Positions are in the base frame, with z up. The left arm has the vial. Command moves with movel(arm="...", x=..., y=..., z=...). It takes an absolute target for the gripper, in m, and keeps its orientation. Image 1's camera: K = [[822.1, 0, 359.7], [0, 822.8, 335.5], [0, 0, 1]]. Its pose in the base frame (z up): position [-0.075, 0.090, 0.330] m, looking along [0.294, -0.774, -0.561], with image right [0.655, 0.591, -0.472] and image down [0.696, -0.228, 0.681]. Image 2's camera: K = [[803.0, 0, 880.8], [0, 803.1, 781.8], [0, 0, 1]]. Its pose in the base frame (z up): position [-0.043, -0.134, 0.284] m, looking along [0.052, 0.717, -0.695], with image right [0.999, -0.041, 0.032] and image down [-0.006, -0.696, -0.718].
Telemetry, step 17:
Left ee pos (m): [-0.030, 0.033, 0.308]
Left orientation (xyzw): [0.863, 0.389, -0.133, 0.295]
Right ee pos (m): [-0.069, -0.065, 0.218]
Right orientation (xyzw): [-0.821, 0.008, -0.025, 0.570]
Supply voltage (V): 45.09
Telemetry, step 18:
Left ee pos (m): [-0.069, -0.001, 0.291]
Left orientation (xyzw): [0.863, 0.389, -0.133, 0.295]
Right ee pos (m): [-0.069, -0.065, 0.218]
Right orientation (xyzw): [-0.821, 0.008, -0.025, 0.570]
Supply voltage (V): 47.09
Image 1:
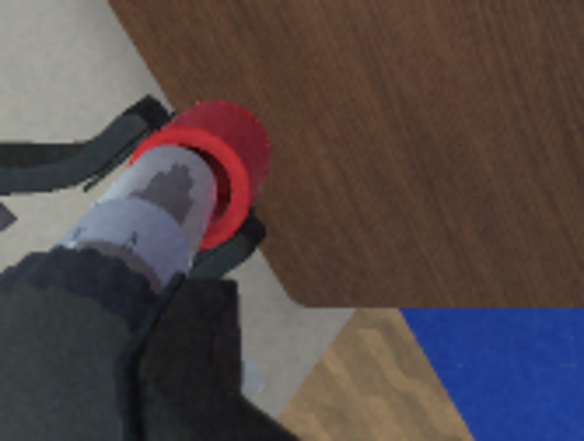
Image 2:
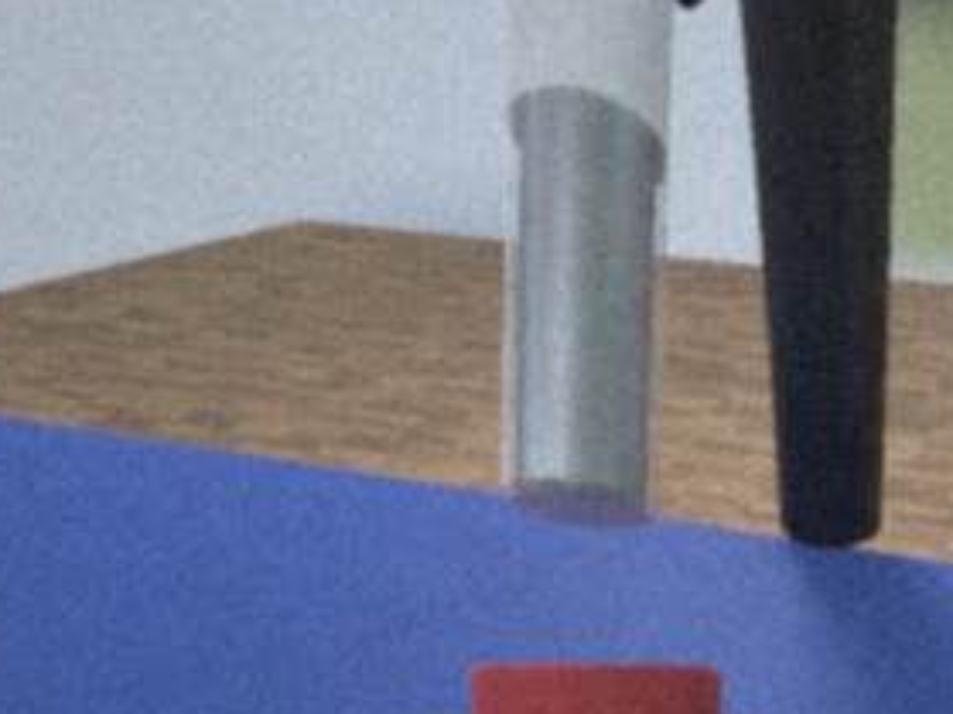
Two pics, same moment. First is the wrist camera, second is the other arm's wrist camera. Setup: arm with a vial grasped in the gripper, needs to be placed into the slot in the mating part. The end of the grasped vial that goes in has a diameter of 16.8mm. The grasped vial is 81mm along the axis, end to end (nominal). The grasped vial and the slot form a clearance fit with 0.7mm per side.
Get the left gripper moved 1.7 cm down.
movel(arm="left", x=-0.069, y=-0.001, z=0.274)

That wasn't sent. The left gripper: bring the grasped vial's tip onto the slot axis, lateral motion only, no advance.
movel(arm="left", x=-0.066, y=-0.004, z=0.293)
